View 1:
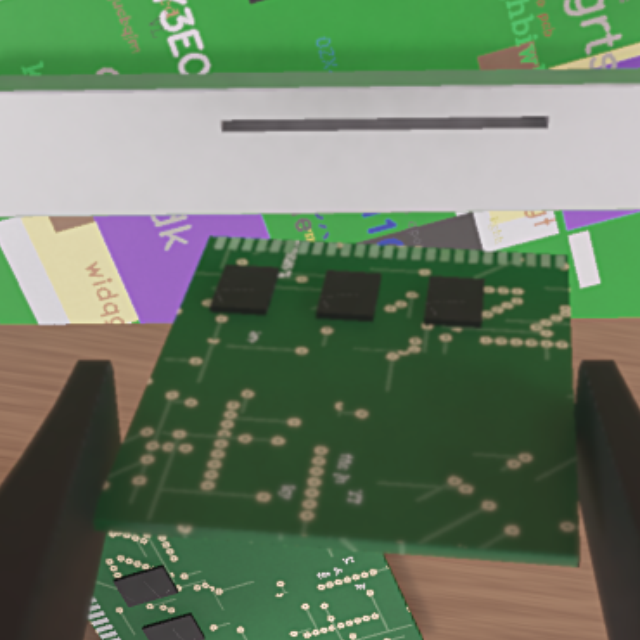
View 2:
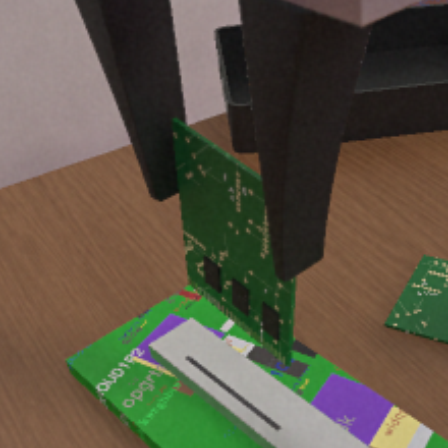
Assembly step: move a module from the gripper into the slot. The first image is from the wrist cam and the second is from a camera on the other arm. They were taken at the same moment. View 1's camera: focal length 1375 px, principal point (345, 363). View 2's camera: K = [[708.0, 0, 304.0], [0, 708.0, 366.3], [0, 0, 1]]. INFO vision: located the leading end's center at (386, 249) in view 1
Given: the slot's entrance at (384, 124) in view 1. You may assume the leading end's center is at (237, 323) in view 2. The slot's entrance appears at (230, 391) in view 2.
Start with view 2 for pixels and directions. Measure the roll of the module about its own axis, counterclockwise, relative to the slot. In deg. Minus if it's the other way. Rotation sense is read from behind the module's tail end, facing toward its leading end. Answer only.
-1
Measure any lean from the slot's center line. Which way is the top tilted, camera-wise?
Toward the camera.
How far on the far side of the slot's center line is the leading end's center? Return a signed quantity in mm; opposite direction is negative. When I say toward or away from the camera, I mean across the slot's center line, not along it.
3.7
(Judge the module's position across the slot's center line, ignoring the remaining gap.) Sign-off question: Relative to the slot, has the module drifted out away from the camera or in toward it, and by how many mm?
Out away from the camera, 3.7 mm
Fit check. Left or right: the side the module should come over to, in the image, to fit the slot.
Left
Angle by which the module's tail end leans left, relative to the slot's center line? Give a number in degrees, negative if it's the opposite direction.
-5
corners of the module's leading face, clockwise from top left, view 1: (213, 235), (563, 253), (562, 263), (214, 244)
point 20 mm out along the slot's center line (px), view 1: (387, 177)
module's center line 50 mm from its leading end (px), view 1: (346, 462)
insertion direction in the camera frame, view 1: [0.00, -0.53, 0.85]
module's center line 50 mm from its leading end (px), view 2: (233, 201)
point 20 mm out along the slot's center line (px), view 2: (224, 352)
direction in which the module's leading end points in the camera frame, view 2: [-0.05, 0.64, 0.77]
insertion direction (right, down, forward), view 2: [0.04, 0.69, 0.72]
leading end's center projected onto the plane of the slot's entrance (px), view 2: (246, 381)
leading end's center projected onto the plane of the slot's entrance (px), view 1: (382, 165)
